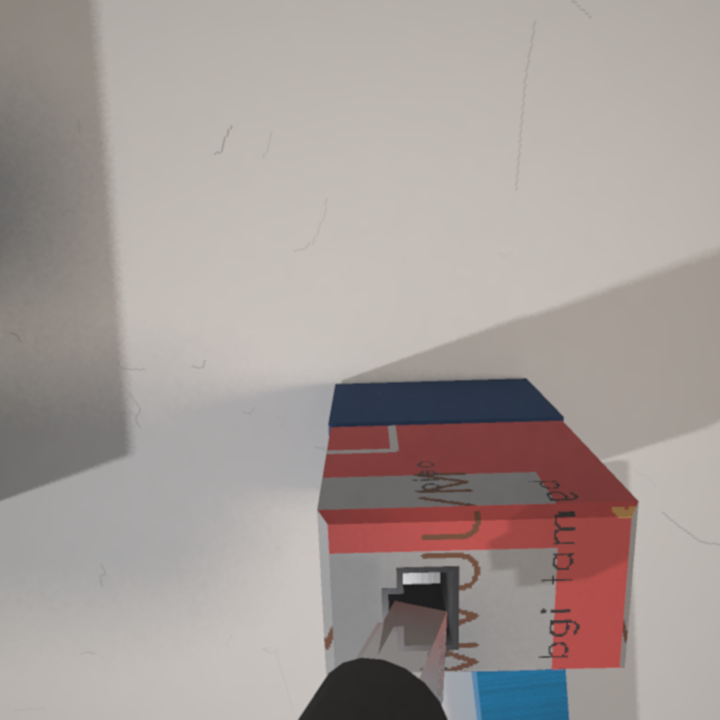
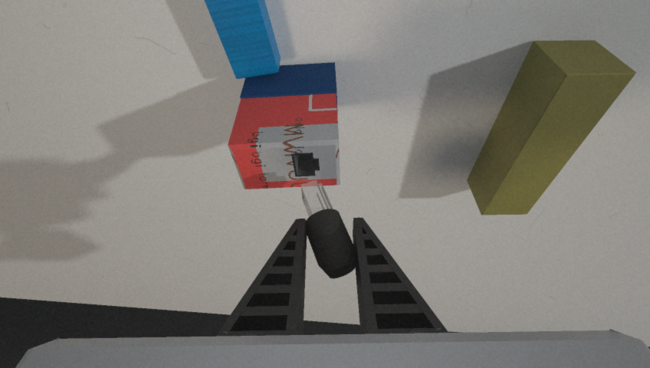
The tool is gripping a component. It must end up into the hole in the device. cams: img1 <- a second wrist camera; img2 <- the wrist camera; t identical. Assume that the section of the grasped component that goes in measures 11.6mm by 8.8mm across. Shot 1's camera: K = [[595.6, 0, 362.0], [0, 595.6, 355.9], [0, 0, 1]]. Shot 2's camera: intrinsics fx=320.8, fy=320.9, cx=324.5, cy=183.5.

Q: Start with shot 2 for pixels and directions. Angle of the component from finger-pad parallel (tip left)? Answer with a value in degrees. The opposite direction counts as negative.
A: 20
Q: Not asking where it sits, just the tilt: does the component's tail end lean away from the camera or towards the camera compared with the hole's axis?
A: away
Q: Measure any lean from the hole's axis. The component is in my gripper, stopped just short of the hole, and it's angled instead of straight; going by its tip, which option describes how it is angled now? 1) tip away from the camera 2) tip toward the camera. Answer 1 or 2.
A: 2
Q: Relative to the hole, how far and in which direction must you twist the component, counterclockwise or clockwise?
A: Twist it 2° counterclockwise.
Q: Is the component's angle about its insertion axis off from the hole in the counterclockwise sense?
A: No.
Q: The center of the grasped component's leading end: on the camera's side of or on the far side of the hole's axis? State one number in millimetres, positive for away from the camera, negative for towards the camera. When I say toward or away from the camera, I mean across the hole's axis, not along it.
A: 2.6
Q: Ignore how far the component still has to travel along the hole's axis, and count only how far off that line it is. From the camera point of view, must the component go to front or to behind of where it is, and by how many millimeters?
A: To front, 2.6 mm
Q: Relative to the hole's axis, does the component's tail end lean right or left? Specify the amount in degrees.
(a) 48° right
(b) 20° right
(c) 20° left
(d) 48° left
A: b
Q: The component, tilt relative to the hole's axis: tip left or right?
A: left
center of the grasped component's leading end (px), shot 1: (419, 649)
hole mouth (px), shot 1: (428, 609)
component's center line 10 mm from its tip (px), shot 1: (396, 699)
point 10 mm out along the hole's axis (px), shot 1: (435, 659)
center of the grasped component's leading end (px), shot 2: (308, 189)
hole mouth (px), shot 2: (303, 165)
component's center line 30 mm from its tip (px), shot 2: (335, 254)
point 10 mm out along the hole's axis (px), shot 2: (303, 182)
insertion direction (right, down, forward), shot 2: [-0.01, -0.75, 0.67]
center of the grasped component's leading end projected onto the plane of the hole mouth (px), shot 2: (309, 169)
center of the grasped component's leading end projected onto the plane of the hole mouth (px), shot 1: (412, 592)
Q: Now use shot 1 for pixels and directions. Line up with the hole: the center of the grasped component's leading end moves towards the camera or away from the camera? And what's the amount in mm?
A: away, 3.2 mm
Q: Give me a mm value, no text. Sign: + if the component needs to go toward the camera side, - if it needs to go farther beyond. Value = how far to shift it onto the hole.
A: -3.2
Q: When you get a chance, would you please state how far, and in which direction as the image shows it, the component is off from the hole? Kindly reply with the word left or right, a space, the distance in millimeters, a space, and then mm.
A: left 1.9 mm
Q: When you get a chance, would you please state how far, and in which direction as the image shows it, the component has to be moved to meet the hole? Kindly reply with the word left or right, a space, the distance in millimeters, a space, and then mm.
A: right 1.9 mm
